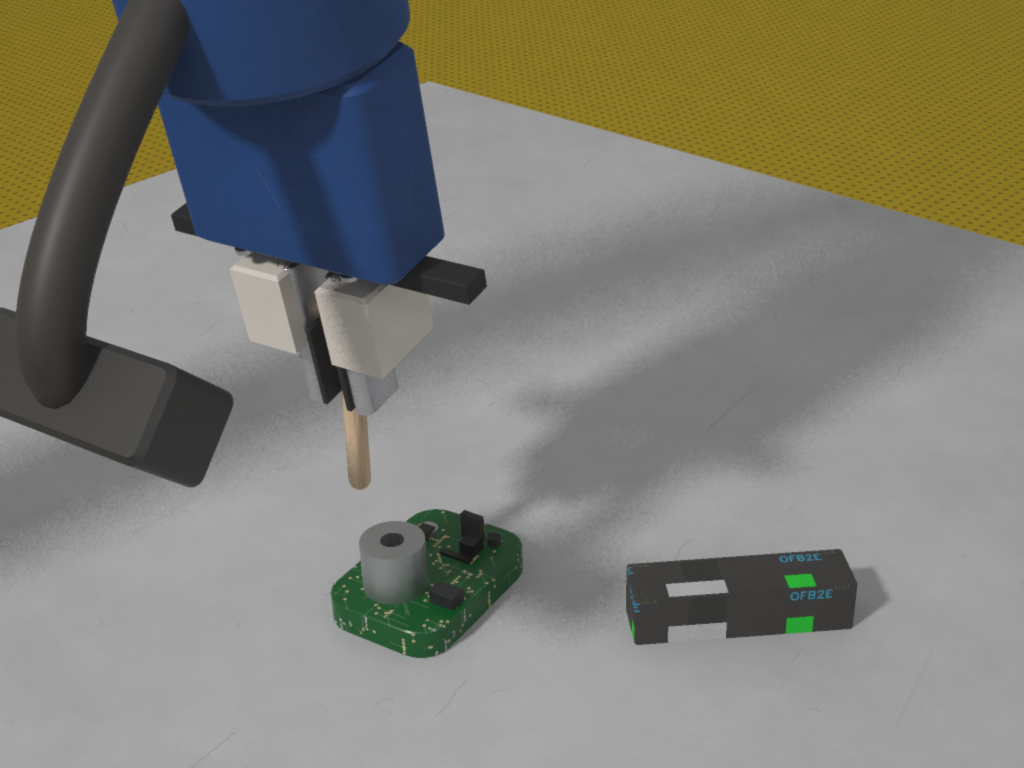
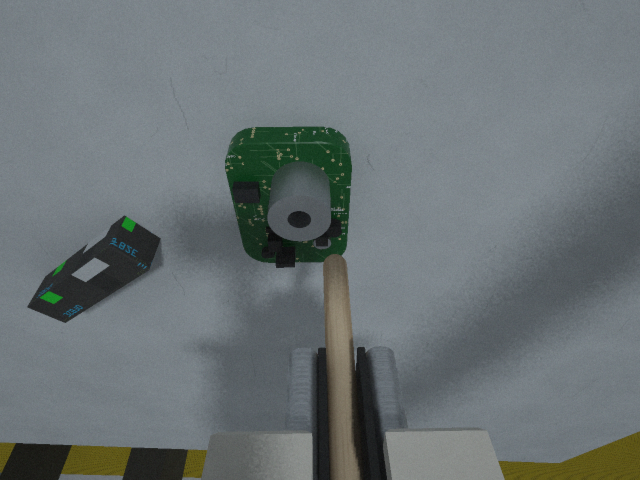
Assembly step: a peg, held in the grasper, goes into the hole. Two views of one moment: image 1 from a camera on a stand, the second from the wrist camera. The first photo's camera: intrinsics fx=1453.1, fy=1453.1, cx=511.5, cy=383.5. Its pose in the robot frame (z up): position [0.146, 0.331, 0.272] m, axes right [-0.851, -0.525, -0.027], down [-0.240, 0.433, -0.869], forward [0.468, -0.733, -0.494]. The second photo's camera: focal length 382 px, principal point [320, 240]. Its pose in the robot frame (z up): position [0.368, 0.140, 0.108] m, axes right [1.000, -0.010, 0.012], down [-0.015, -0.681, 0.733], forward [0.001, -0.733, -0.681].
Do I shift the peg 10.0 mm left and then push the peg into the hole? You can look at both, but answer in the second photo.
No. Swing the peg's back end 2° towards the camera, pivoting on its tip. Then make that move, and guide it straight in.

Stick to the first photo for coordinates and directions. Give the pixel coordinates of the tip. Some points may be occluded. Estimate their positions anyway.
[360, 487]

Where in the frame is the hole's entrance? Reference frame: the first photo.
[392, 539]

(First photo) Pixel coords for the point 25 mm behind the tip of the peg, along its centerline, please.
[354, 411]

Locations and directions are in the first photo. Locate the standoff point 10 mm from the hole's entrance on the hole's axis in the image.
[389, 511]

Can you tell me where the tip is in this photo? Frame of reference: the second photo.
[334, 256]

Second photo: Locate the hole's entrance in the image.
[299, 219]

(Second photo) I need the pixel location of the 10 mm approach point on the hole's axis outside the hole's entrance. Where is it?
[298, 244]

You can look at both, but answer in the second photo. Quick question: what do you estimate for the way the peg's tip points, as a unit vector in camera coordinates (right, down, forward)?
[-0.02, -0.76, 0.65]

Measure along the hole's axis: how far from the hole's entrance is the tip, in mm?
14.8 mm

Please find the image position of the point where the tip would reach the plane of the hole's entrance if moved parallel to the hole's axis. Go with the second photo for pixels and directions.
[332, 219]

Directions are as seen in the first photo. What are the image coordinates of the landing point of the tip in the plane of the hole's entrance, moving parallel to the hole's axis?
[364, 530]
